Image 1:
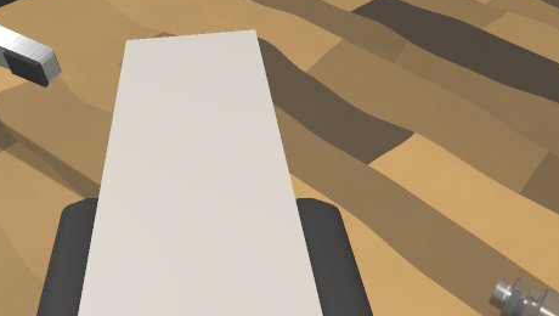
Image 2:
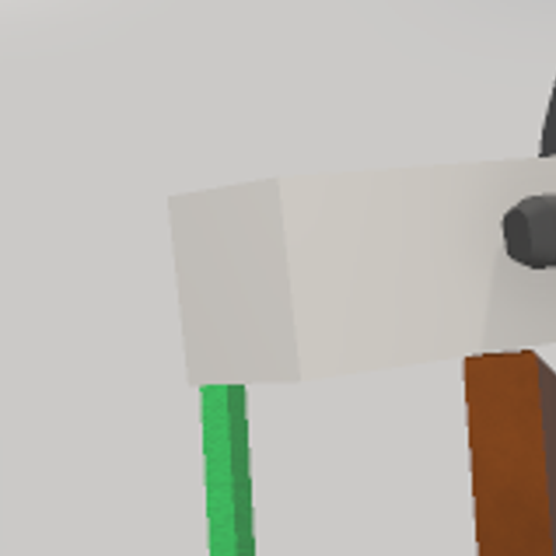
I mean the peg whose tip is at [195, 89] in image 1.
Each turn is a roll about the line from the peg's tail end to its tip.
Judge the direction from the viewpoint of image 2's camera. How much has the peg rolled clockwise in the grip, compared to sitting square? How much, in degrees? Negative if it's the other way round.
5
